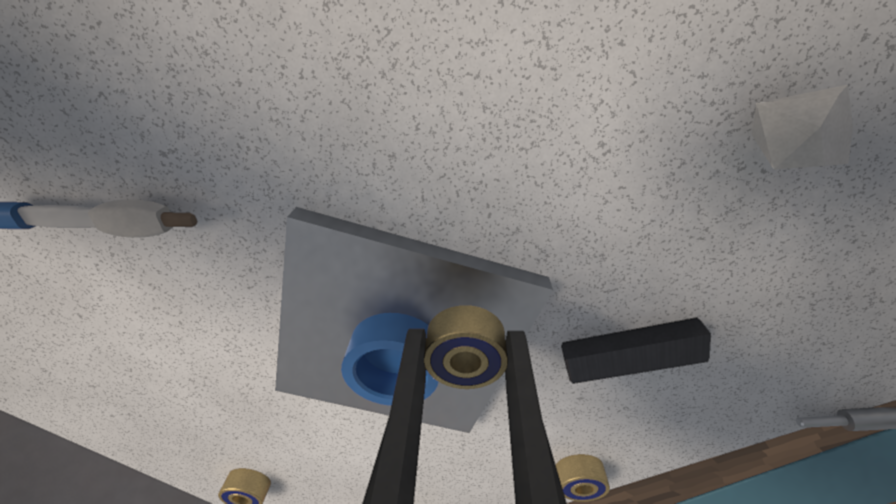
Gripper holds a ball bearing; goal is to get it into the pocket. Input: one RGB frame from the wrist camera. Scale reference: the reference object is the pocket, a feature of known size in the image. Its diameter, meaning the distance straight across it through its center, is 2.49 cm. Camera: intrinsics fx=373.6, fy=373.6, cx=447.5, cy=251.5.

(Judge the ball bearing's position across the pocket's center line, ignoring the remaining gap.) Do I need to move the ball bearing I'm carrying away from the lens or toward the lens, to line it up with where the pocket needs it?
I need to move it away from the lens.
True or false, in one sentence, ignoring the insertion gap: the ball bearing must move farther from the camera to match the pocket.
True, it must move farther from the camera.
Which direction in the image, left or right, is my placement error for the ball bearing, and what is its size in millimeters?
Right, 23.3 mm
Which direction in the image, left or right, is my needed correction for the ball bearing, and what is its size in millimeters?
Left, 23.3 mm
